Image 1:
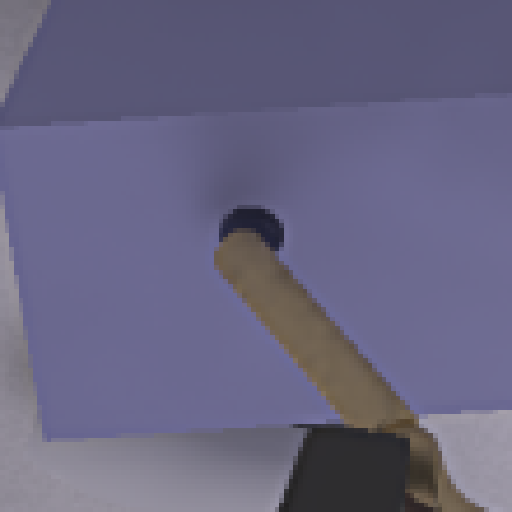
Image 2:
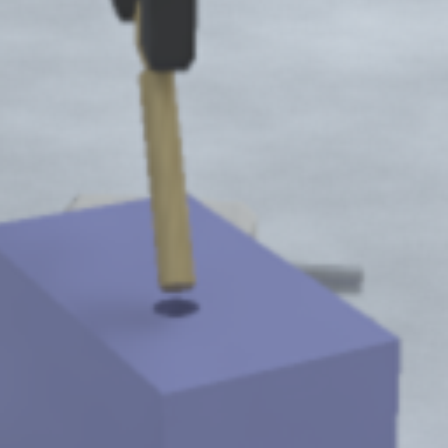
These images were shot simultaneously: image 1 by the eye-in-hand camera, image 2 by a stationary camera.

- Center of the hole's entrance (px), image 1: (251, 234)
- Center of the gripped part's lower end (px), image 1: (235, 249)
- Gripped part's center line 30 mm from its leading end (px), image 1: (438, 486)
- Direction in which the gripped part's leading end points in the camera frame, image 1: [-0.58, -0.41, 0.71]
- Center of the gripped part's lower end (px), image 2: (177, 289)
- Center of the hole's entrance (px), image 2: (176, 307)
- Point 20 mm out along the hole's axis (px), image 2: (175, 131)
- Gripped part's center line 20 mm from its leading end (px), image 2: (159, 110)
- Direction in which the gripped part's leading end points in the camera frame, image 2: [0.13, 0.97, -0.18]
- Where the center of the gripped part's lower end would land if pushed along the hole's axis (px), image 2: (177, 311)
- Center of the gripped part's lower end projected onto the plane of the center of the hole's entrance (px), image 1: (239, 232)

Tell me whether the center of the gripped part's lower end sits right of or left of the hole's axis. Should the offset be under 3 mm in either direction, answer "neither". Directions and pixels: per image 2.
neither

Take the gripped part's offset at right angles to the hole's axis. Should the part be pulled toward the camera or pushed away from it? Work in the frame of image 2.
pushed

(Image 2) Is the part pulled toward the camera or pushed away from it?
pulled

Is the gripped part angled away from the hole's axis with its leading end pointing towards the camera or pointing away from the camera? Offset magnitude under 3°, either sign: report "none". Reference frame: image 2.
Towards

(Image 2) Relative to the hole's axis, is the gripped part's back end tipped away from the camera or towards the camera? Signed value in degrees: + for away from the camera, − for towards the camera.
34

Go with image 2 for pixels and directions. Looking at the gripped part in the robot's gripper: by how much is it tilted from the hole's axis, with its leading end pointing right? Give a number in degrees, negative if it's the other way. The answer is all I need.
5

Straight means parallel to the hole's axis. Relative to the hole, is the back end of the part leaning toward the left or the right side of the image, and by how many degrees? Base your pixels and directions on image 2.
Toward the left side, 5 degrees
